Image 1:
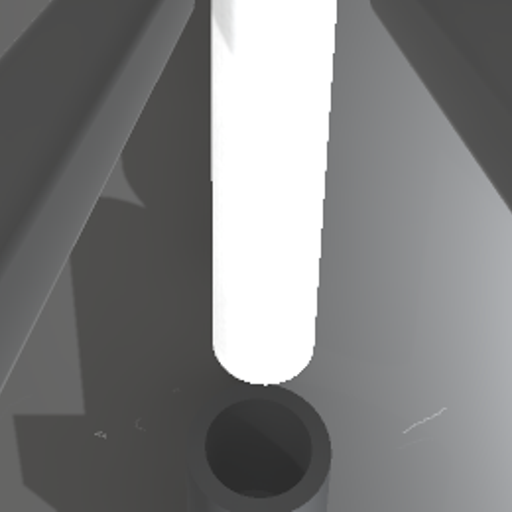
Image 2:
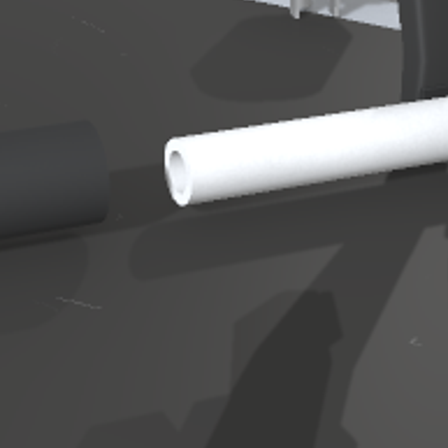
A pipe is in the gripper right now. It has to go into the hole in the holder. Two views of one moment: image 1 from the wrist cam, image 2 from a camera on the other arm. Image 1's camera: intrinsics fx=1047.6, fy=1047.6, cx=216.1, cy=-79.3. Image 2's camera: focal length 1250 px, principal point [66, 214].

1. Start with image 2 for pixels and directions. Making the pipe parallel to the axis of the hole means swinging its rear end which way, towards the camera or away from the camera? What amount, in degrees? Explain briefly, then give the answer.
Leading end at [177, 172]
50 mm back along its center line: [385, 138]
If it were straight, that would be at [385, 138]
The difference has a component of 0.0 px towards the camera
At about 2.47 px/mm, that's 0.0 / 2.47 = 0.0 mm
Its rear end leans asin(0.0 / 50) = 0° that way
Answer: 0°
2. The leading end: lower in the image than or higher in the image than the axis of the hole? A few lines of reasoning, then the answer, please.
Leading end at [177, 172], hole at [91, 171]
Gap along the axis ≈ 19.2 mm
Pushed straight in, it lands at [91, 185]
Its miss has a component of 14.3 px down in the image
Scale that way ≈ 4.9 px/mm
Offset = 14.3 / 4.9 = 2.9 mm
Answer: lower
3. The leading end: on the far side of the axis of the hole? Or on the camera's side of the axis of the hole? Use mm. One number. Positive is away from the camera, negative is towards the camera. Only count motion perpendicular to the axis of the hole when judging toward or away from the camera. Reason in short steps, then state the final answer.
Image 2: leading end at [177, 172], hole at [91, 171]
Image 1: leading end at [263, 340], hole at [258, 446]
Let g be the gap along the axis, d the offset away from image 2's camera, and s the offset downward in image 2
s ≈ 2.9 mm
In image 2 it looks 17.9 mm out along the axis: 0.95 g - 0.32 d = 17.9
In image 1 it looks 0.2 mm across the axis (right is positive): -0.93 d + 0.36 s = 0.2
Solving: g = 19.1 mm, d = 0.9 mm
Answer: +0.9
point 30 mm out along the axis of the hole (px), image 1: [262, 304]
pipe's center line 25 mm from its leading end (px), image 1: [267, 209]
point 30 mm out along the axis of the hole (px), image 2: [224, 150]
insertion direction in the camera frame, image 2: [-0.94, 0.16, -0.30]
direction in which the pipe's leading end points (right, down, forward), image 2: [-0.94, 0.16, -0.30]
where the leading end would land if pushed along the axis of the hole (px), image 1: [260, 427]
